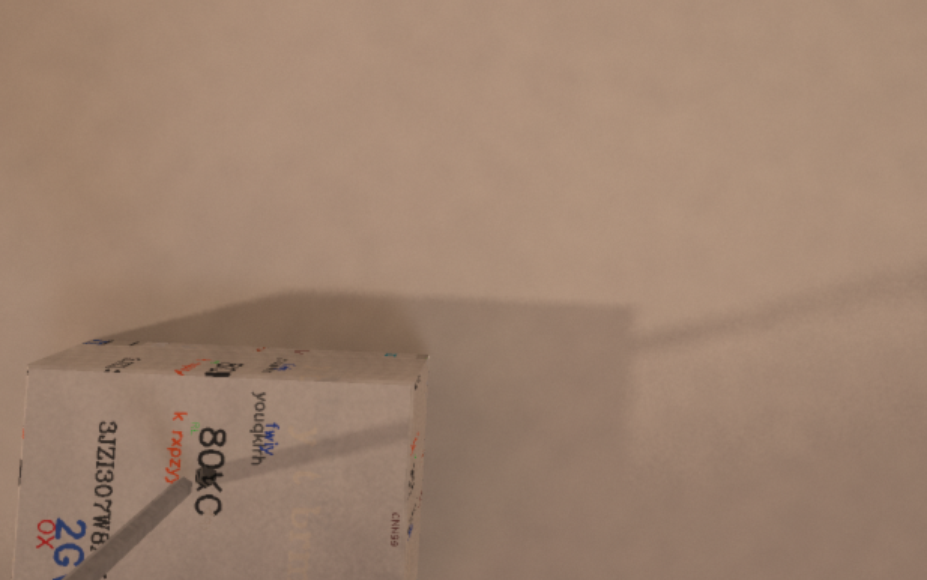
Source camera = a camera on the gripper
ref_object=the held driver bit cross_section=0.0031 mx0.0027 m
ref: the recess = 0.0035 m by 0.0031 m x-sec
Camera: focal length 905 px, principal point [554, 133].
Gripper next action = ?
Shift the held driver bit 0.24 cm to the right and 0.07 cm toward the top of the picture. Then guide it straight in.

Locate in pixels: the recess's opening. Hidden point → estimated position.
[205, 476]

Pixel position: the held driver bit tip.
[183, 486]

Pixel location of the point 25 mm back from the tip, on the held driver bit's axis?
[103, 559]

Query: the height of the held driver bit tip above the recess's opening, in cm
0.24 cm

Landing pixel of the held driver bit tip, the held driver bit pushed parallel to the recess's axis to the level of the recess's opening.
[189, 481]
